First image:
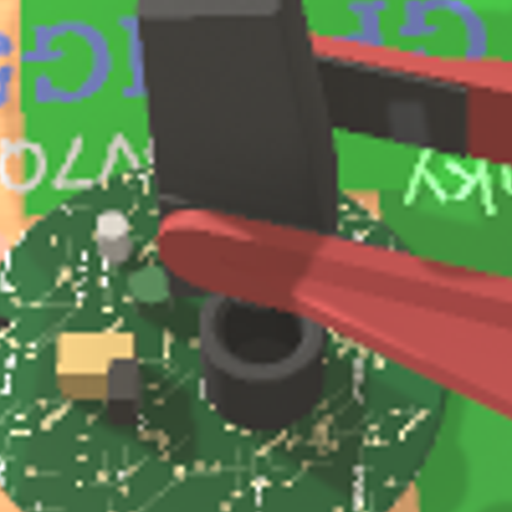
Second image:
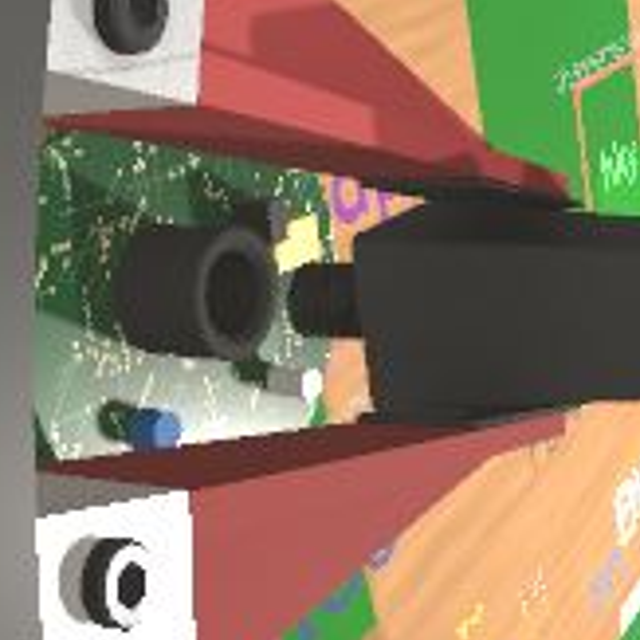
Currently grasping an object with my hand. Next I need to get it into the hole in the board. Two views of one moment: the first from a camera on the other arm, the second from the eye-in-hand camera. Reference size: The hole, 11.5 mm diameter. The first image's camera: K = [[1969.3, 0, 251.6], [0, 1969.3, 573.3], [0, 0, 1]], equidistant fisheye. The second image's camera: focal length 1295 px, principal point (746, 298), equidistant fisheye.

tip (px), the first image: (263, 280)
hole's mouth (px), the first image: (262, 324)
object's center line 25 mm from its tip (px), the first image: (245, 174)
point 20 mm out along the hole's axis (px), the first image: (262, 247)
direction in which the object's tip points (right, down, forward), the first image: [0.09, 0.39, 0.92]
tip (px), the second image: (306, 300)
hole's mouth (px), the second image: (238, 293)
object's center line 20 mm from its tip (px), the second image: (445, 302)
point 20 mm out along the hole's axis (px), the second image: (362, 300)
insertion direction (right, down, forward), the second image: [-0.95, -0.04, 0.30]
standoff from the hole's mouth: 1.13 cm
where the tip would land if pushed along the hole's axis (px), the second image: (238, 296)
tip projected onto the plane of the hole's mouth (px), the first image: (263, 322)
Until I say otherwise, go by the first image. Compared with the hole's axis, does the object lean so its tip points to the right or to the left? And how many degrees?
right, 5 deg
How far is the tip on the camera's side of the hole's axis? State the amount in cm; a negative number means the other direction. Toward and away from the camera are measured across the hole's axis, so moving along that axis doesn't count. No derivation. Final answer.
-0.03
